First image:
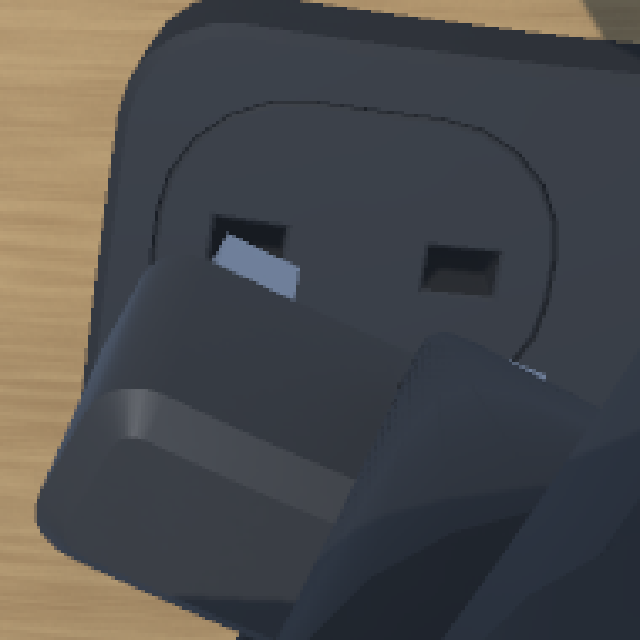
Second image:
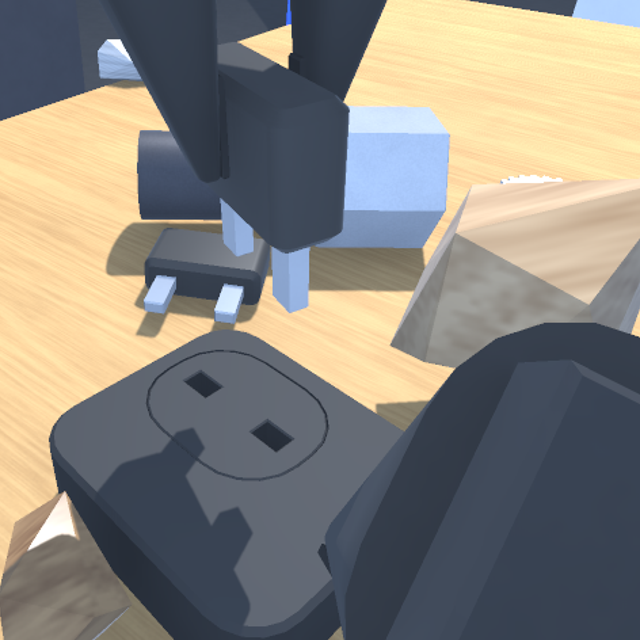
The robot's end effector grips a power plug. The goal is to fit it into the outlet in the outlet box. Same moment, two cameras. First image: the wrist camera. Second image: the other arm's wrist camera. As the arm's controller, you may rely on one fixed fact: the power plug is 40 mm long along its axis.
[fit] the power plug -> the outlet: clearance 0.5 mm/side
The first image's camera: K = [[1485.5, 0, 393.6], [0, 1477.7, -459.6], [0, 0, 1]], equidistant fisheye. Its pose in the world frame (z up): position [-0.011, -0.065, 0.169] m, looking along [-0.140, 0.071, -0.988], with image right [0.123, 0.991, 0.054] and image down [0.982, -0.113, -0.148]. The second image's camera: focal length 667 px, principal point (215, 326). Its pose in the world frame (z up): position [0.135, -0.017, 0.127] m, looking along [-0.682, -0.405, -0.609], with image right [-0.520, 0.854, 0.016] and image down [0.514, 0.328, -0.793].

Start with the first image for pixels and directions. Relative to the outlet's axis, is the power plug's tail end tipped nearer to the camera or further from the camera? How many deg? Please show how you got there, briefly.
Leading end at (377, 325)
10 mm back along its center line: (375, 380)
If it were straight, that would be at (382, 372)
The difference has a component of 7.3 px further from the camera
At about 11.74 px/mm, that's 7.3 / 11.74 = 0.6 mm
Its tail end leans asin(0.6 / 10) = 3° that way, so its leading end points nearer to the camera
Answer: Further, 3 degrees

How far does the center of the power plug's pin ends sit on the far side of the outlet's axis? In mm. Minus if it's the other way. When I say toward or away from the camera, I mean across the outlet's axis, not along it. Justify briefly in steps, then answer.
The first image: leading end at (377, 325), outlet at (354, 260)
The second image: leading end at (262, 274), outlet at (235, 408)
Let g be the gap along the axis, d the offset away from the first image's camera, and s the offset to the right in the first image
s ≈ 1.4 mm
In the first image it looks 5.6 mm out along the axis: 0.33 g + 0.94 d - 0.01 s = 5.6
In the second image it looks 26.7 mm out along the axis: 0.71 g - 0.61 d - 0.35 s = 26.7
Solving: g = 33.4 mm, d = -5.7 mm
Answer: -5.7

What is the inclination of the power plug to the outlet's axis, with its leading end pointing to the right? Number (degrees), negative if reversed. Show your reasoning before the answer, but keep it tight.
Leading end at (377, 325)
10 mm back along its center line: (375, 380)
If it were straight, that would be at (382, 372)
The difference has a component of 8.3 px to the left
At about 13.62 px/mm, that's 8.3 / 13.62 = 0.6 mm
Its tail end leans asin(0.6 / 10) = 3° that way, so its leading end points to the right
Answer: 3

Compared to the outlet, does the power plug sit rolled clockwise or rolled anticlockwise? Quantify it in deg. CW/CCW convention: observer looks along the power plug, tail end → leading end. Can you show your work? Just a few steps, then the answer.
Across its leading end, its midline runs from (217, 250) to (532, 390)
Matched to the outlet, that would run from (201, 297) to (551, 345)
So it's rolled about 19° clockwise
Answer: Clockwise, 19 degrees
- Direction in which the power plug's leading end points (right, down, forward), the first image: [0.00, 0.08, 1.00]
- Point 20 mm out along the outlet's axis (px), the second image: (239, 338)
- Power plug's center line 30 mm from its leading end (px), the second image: (258, 128)
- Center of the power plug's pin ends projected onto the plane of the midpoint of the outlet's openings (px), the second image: (254, 396)
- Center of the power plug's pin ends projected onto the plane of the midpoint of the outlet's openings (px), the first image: (362, 207)

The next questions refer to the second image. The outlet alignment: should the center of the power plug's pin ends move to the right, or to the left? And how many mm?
Left, 4.0 mm

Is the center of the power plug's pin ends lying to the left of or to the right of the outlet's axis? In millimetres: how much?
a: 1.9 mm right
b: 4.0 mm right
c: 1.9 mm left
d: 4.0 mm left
b
